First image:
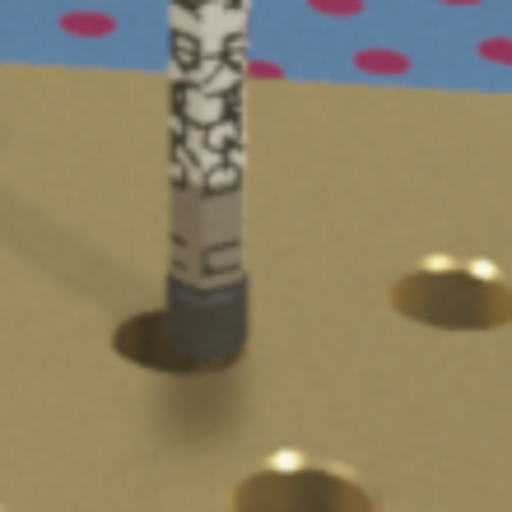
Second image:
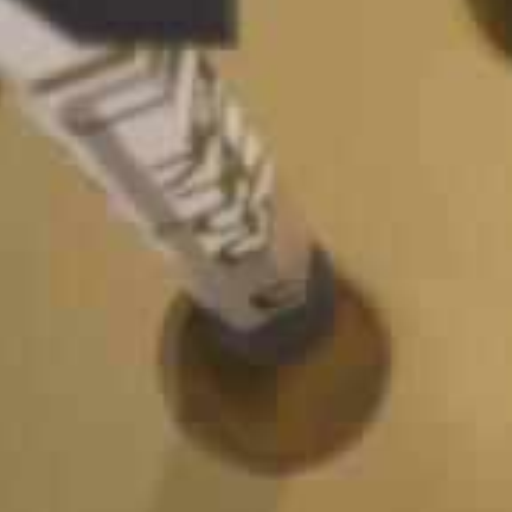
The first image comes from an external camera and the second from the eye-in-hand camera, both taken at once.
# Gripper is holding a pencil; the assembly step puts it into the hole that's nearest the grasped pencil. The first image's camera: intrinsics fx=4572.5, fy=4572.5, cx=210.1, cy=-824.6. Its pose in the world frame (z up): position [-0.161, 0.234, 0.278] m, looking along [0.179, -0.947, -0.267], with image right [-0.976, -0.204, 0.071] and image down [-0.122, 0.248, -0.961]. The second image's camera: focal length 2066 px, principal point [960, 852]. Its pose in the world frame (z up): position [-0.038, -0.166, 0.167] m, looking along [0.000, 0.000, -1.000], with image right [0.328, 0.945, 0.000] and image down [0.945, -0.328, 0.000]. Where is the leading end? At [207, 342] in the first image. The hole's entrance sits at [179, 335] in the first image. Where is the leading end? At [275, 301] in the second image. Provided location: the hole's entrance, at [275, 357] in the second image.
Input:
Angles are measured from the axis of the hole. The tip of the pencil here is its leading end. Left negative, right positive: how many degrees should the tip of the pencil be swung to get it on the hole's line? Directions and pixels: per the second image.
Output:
8°

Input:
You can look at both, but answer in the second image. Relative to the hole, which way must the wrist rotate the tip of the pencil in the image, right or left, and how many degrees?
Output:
Right, 8 degrees

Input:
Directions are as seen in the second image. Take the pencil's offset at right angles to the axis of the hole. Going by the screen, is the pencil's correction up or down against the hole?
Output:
The correction is down on the screen.

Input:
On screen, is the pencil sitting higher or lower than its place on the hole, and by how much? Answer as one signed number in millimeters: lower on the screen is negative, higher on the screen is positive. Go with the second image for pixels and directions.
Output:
+3.6 mm

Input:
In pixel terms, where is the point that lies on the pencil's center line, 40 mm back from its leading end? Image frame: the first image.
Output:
[208, 21]

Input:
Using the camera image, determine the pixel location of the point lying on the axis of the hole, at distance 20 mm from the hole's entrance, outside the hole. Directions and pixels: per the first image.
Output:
[192, 167]

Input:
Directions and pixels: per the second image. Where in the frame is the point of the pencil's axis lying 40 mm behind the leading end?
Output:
[113, 81]

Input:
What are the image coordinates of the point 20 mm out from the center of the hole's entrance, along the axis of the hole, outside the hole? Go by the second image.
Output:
[161, 275]

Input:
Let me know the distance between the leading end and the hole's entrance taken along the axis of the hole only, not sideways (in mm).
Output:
0.6 mm

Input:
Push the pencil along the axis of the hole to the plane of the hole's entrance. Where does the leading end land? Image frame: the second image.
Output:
[278, 303]

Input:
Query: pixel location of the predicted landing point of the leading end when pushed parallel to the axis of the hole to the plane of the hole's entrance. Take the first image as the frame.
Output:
[206, 347]
